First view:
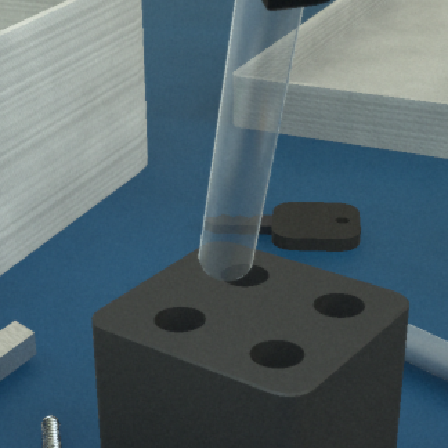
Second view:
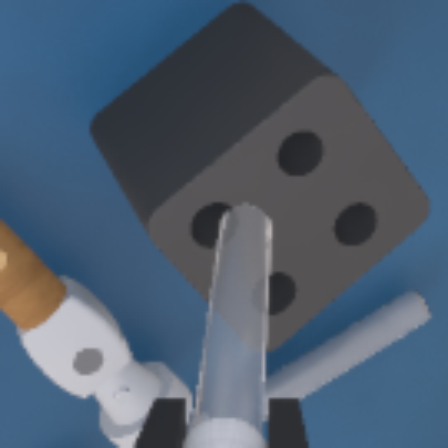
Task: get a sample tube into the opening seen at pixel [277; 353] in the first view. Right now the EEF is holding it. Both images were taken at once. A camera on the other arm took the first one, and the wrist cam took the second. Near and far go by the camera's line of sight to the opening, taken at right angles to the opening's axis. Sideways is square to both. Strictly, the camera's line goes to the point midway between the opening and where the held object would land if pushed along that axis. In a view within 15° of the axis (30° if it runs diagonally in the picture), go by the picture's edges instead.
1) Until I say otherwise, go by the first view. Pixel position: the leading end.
(225, 262)

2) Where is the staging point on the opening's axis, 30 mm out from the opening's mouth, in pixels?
(281, 180)

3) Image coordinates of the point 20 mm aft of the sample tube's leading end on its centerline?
(241, 164)

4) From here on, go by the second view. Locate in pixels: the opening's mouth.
(214, 225)

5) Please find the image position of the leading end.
(246, 225)

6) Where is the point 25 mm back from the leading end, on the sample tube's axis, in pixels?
(238, 308)

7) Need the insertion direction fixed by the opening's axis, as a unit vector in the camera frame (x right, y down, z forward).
[-0.37, -0.31, 0.88]

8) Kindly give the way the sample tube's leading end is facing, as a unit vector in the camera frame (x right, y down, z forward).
[0.00, -0.32, 0.95]

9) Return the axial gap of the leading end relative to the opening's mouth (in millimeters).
18

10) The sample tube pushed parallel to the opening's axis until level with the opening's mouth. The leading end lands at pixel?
(210, 178)

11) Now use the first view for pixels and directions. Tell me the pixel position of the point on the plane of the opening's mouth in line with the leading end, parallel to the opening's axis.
(225, 365)

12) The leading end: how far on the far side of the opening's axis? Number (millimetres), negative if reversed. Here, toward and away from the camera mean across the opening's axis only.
-4

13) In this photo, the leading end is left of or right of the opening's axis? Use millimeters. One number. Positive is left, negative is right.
8

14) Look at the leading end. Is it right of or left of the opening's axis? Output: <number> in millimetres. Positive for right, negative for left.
-8

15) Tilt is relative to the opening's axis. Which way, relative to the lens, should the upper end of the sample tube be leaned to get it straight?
Away from the lens

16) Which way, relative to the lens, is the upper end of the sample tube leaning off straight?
Toward the lens

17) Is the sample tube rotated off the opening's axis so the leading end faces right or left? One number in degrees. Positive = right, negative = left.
-7

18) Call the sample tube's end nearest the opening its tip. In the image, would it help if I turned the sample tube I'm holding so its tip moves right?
Yes

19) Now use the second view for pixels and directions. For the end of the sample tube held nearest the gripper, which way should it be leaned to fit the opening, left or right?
right
